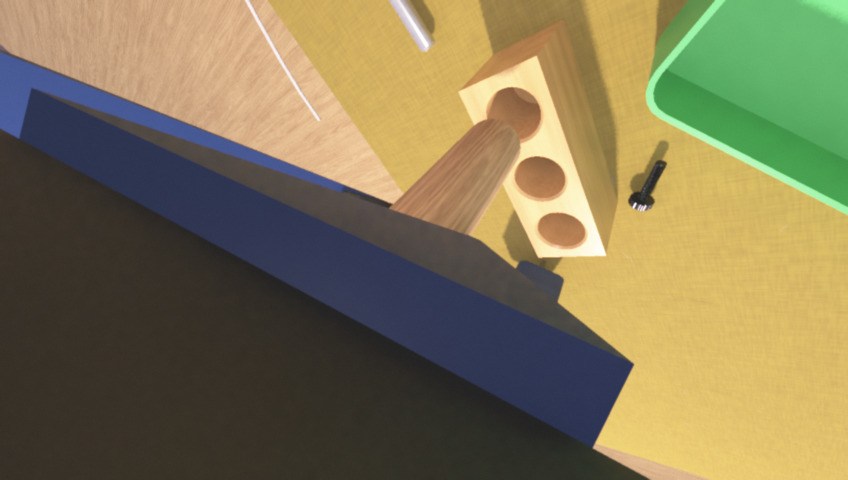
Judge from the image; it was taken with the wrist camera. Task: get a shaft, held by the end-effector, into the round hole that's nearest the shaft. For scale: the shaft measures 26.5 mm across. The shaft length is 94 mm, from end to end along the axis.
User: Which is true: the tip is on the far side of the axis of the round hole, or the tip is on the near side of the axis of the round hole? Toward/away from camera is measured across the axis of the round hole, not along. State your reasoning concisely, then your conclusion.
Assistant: Tip at (493, 146), round hole at (511, 116)
Gap along the axis ≈ 27.2 mm
Pushed straight in, it lands at (511, 118)
Its miss has a component of 2.1 px to the far side
Scale that way ≈ 1.81 px/mm
Offset = 2.1 / 1.81 = 1.2 mm
=> Far side

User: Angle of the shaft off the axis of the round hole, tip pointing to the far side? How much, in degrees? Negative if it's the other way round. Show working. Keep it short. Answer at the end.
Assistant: If it were straight, the shaft would be seen about 37° from end-on
It's seen about 27° from end-on
Its back end leans 37 - 27 = 10° to the near side, so its tip points to the far side
=> 10
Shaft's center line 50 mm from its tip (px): (451, 197)
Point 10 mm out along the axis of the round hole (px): (505, 125)
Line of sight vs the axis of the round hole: 31°
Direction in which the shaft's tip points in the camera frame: [0.45, -0.57, 0.69]
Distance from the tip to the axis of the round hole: 1.3 mm
